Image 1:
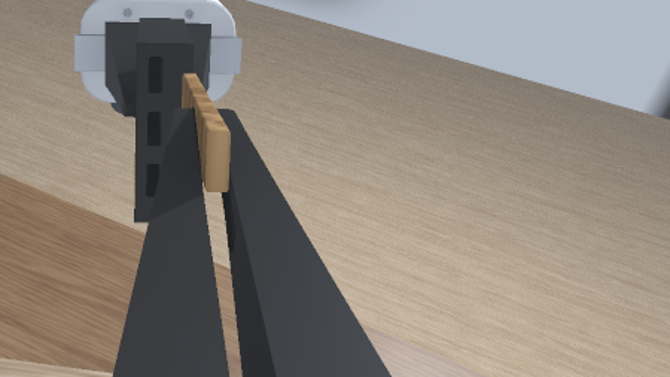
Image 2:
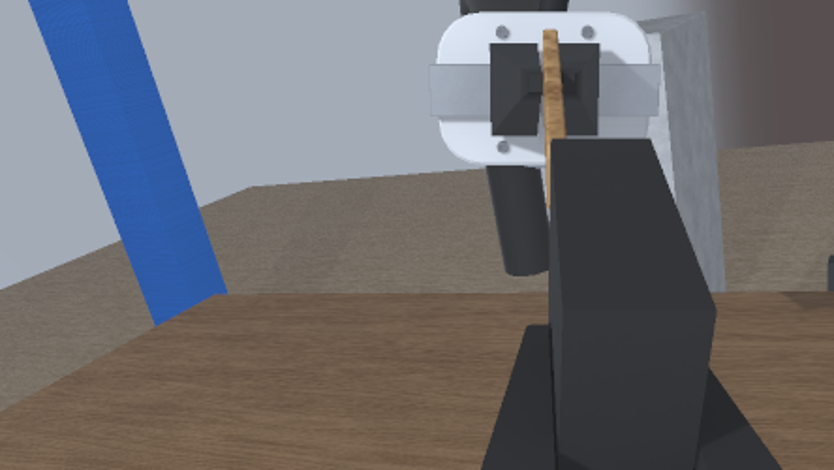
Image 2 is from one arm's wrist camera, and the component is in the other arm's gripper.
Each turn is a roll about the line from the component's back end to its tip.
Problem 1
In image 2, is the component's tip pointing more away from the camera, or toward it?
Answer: Toward
